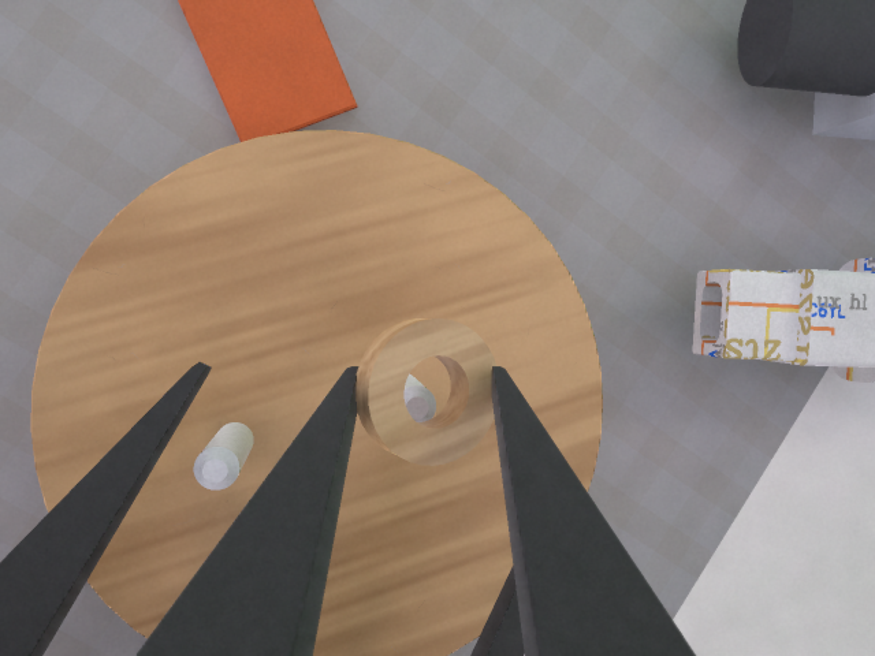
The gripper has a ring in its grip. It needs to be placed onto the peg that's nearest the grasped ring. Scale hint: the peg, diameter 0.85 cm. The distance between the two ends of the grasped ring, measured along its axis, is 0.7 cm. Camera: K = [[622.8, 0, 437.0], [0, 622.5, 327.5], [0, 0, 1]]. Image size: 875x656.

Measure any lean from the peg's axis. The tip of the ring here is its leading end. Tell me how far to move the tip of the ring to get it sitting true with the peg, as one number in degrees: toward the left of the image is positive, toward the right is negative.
-17°
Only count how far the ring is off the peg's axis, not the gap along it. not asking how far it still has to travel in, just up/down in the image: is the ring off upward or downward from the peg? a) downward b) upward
b
